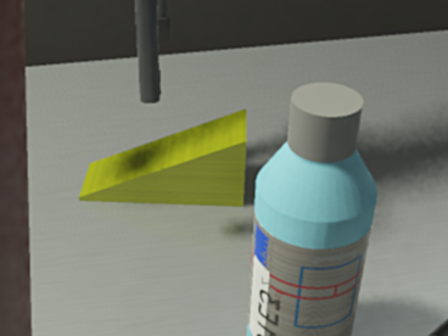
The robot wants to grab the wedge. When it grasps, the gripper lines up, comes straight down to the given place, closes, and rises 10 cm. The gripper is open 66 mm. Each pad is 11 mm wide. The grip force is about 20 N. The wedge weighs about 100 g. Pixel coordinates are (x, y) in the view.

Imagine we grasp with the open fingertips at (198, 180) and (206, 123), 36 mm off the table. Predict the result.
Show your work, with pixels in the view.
Way in: clear.
The fingers overlap it by 5 mm from their tips.
Width at the pads: 40 mm
Once gripped, the pads press on it head-on.
Weight: about 100 g
Center of mass: (186, 166), 12 mm horizontally from the middle of where it's gripped
The pads can hold that.
Answer: It's held firmly, and lifts cleanly.
